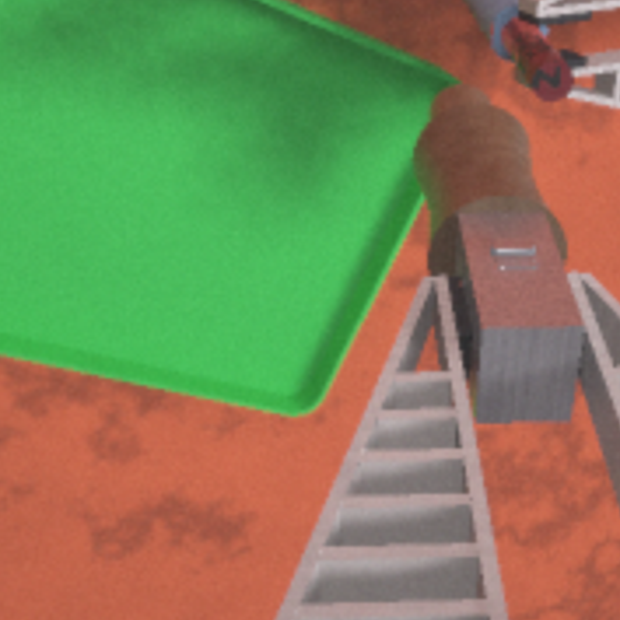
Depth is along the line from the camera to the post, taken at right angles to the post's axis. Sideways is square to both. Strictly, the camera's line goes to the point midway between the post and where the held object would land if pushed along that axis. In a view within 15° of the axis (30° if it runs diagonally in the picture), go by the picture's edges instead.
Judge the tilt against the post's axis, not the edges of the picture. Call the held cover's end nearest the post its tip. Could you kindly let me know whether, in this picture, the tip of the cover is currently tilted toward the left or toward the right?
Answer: The tip is tilted toward the right.
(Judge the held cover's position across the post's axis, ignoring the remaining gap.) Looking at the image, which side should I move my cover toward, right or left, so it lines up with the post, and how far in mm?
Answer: Right, 18.8 mm
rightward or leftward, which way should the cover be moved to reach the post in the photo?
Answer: rightward
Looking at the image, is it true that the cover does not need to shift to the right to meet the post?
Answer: No
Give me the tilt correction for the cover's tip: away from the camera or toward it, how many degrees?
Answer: Away from the camera, 4°
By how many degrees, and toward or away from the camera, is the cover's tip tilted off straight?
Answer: 4 degrees, toward the camera.
